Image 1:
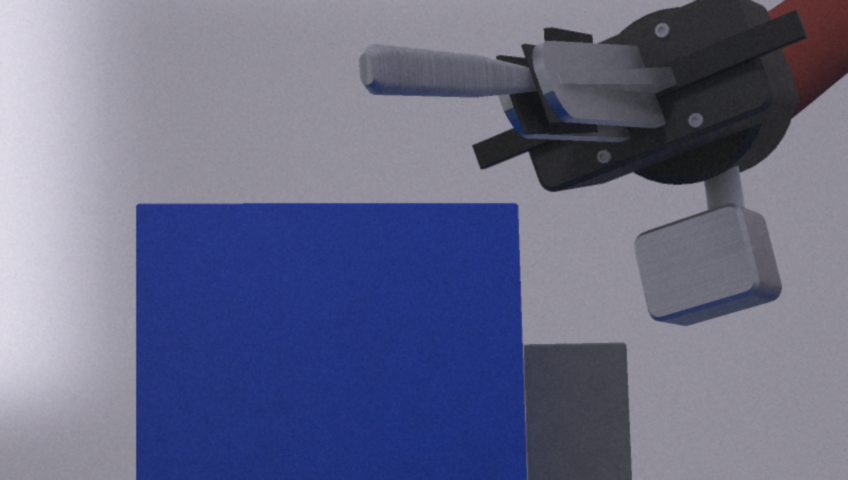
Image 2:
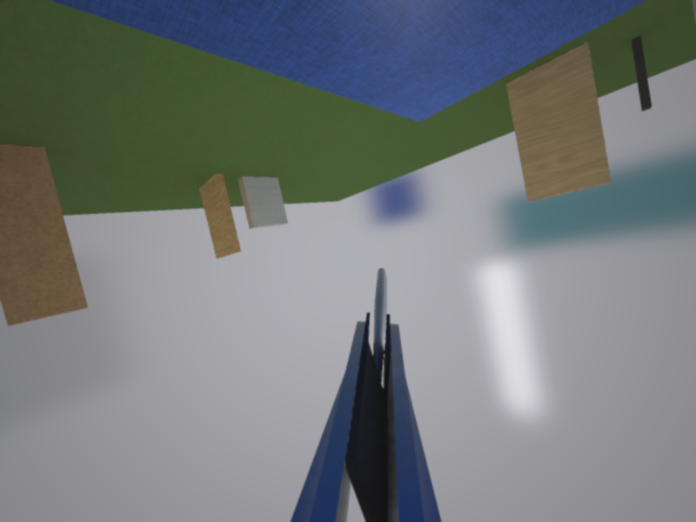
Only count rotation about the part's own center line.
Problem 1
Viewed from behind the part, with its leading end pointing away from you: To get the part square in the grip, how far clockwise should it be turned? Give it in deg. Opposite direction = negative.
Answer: 18
